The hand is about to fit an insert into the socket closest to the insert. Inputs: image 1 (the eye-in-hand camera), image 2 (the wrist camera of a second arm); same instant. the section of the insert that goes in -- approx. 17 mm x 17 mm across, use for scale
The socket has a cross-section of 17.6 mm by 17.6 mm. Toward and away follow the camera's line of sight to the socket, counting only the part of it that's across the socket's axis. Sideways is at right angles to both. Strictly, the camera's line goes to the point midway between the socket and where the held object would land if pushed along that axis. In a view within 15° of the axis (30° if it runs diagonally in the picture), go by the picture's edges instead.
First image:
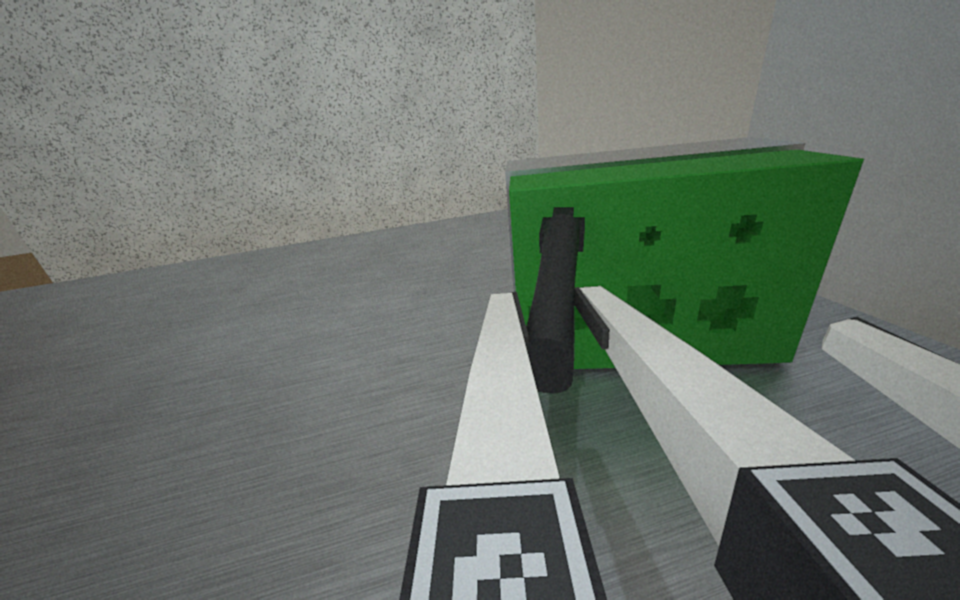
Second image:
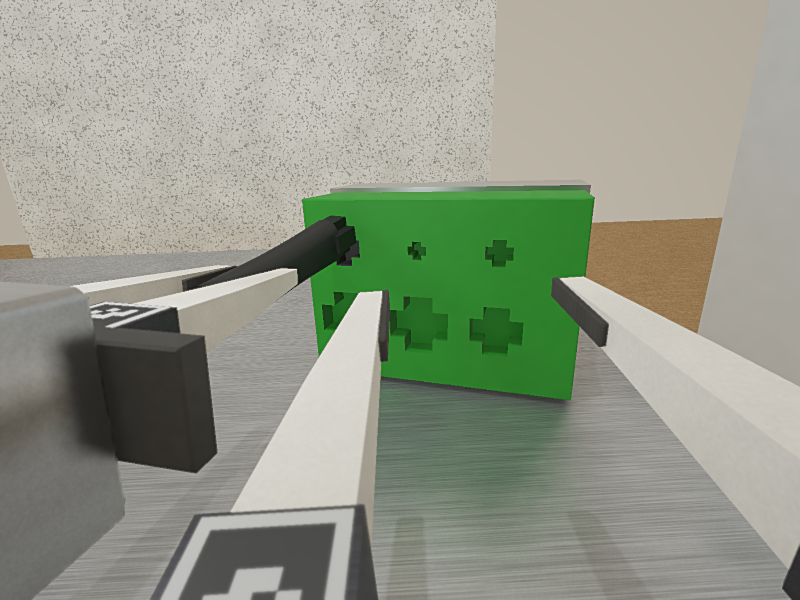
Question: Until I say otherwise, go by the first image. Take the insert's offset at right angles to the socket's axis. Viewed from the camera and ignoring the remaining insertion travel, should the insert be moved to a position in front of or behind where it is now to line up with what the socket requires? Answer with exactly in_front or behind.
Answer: behind

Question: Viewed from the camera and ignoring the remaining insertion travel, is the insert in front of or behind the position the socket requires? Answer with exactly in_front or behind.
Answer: in_front

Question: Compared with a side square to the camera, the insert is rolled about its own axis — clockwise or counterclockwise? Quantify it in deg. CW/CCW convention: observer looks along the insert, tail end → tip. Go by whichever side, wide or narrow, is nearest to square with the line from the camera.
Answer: Counterclockwise, 4.3°

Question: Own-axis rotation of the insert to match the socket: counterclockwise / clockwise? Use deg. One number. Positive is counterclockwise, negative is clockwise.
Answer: 1.5

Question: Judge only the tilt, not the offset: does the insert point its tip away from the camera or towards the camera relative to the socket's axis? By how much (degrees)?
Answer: Towards, 6.8°

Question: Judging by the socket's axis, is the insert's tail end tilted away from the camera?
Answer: Yes

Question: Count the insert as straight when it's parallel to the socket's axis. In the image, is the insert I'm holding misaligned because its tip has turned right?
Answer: Yes

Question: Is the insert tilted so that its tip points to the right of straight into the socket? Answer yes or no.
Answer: yes
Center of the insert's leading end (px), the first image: (563, 225)
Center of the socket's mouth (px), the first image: (559, 242)
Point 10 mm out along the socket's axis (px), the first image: (561, 250)
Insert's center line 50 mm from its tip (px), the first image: (554, 297)
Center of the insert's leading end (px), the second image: (341, 232)
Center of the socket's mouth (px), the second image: (343, 248)
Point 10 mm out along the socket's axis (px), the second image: (334, 253)
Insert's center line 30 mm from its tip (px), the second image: (302, 256)
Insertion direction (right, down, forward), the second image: [0.29, -0.32, 0.90]
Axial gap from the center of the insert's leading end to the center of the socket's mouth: 3.4 mm
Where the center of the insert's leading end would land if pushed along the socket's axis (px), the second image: (344, 231)
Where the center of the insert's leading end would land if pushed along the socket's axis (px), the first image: (562, 223)
